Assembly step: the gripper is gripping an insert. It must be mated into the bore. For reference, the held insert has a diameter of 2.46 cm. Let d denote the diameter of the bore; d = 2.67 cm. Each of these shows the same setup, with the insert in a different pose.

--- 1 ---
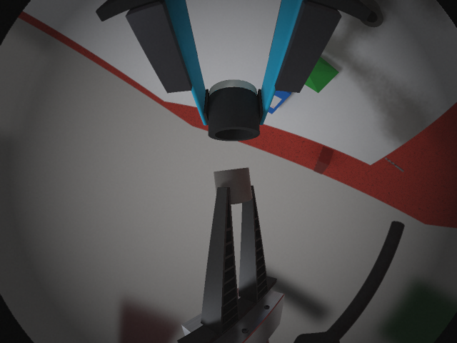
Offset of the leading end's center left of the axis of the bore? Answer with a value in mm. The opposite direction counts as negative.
2.5

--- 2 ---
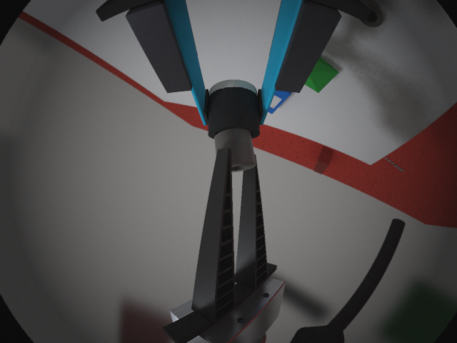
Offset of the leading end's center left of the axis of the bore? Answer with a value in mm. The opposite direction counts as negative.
1.0

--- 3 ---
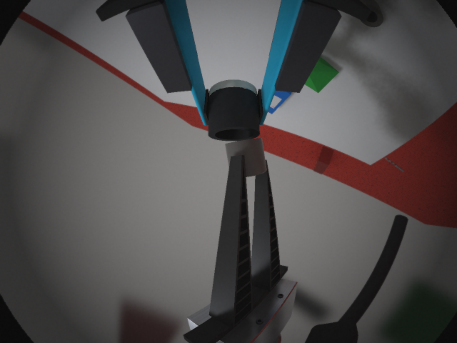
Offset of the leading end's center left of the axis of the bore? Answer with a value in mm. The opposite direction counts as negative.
-6.2

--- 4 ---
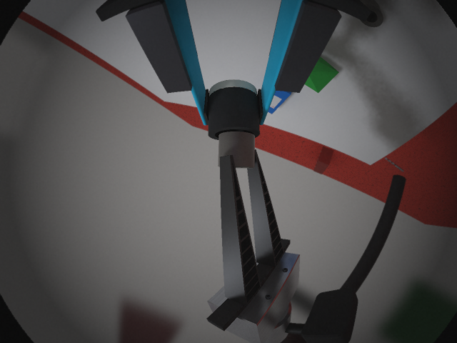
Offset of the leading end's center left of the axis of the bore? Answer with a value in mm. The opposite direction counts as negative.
-2.0

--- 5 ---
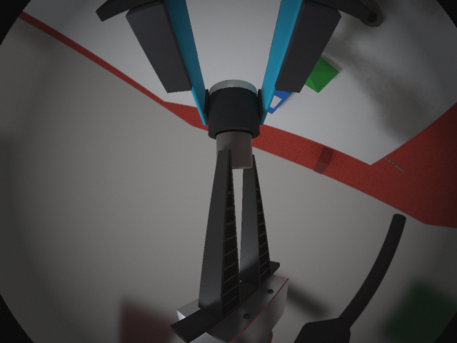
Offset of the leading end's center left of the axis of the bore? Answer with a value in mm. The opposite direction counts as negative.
0.0
